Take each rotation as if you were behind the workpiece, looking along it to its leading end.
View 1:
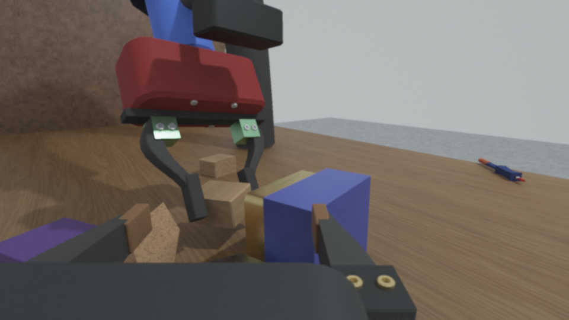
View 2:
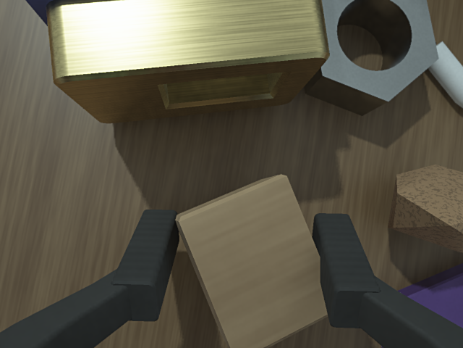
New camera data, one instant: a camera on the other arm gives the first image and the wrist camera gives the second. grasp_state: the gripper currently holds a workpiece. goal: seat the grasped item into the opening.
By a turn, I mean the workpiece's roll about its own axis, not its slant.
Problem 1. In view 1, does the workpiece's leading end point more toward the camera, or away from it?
toward
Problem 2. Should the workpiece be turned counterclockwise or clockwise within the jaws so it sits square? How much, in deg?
counterclockwise, 15°
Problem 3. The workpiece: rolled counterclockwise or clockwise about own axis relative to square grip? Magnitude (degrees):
clockwise, 15°
